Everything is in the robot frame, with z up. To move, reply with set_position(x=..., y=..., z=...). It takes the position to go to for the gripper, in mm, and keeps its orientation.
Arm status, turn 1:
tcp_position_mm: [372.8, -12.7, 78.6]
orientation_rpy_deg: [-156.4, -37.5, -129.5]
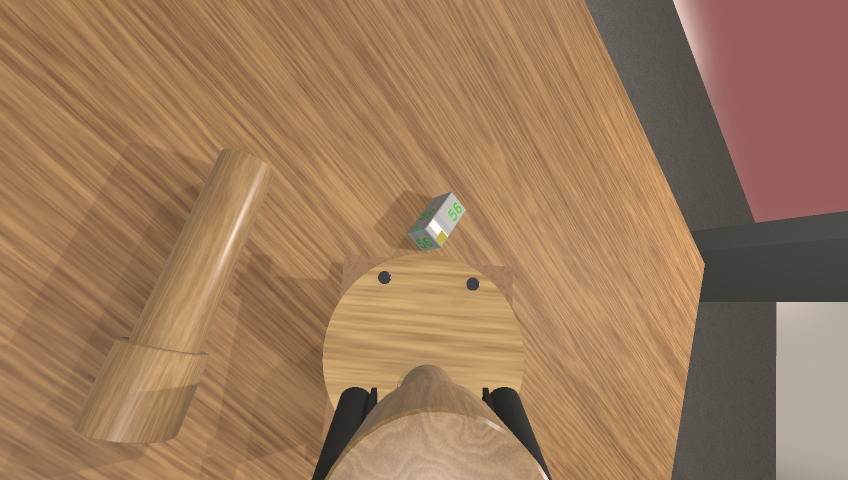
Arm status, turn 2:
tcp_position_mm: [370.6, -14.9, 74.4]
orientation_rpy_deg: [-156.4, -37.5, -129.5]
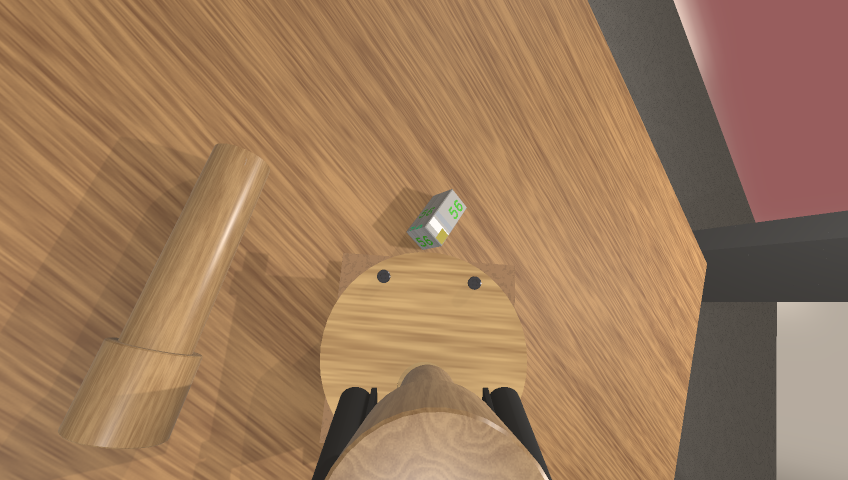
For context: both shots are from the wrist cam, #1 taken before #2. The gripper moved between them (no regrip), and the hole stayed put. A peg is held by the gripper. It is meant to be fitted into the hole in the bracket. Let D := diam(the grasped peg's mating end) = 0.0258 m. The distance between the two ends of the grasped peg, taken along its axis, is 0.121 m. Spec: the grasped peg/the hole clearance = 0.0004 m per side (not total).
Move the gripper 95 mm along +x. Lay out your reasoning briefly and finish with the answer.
Now at [370.6, -14.9, 74.4]
Move by [95.0, 0.0, 0.0]
x: 370.6 + 95.0 = 465.6
y: -14.9 + 0.0 = -14.9
z: 74.4 + 0.0 = 74.4
Answer: set_position(x=465.6, y=-14.9, z=74.4)
